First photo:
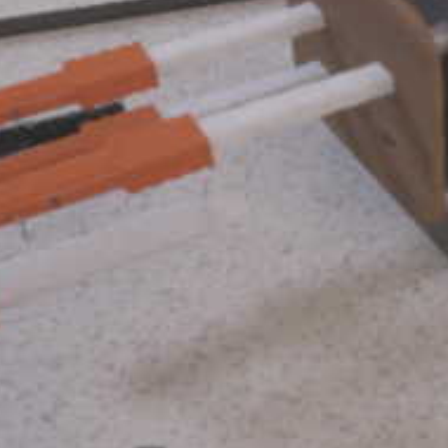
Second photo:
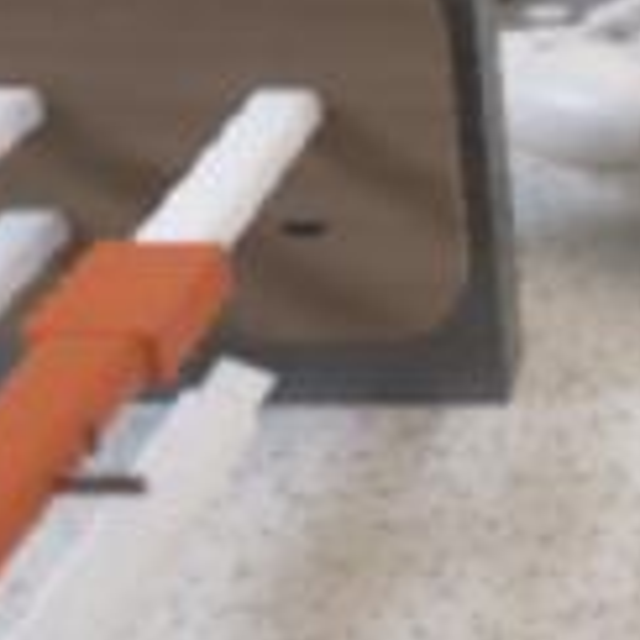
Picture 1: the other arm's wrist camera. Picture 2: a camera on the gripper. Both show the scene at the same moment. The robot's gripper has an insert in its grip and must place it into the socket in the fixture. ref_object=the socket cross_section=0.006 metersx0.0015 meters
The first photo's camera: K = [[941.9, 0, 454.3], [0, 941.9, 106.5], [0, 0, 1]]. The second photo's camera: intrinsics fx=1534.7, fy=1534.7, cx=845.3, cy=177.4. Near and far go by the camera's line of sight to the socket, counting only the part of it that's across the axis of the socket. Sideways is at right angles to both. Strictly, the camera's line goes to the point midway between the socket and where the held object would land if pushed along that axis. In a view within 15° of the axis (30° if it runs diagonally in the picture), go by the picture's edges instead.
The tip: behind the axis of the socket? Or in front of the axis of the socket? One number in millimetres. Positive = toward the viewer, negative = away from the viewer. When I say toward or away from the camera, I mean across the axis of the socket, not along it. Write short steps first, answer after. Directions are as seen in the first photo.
The first photo: tip at x=245, y=201, socket at x=388, y=139
The second photo: tip at x=247, y=371, socket at x=304, y=228
Let g be the gap along the axis, d the offset away from the first photo's camera, and s the offset downward in the first photo
s ≈ 1.4 mm
In the first photo it looks 25.9 mm out along the axis: 0.93 g + 0.37 d = 25.9
In the second photo it looks 13.0 mm out along the axis: 0.53 g + 0.81 d + 0.24 s = 13.0
Solving: g = 29.2 mm, d = -3.5 mm
=> 3.5

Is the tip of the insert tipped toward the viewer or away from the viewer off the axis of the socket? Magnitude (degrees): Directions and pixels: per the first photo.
2° toward
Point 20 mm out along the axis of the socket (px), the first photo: x=288, y=176
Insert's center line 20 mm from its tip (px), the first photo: x=125, y=243
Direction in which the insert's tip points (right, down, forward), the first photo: [0.87, -0.29, 0.41]
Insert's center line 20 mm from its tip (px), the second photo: x=152, y=515
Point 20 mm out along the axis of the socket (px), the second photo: x=242, y=327
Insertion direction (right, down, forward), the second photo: [-0.03, -0.43, 0.90]
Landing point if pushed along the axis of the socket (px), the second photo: x=337, y=220
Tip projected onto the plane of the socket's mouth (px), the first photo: x=397, y=144

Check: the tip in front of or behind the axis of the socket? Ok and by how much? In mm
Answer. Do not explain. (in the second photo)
2.8 mm in front

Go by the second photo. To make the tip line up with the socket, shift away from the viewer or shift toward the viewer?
Away
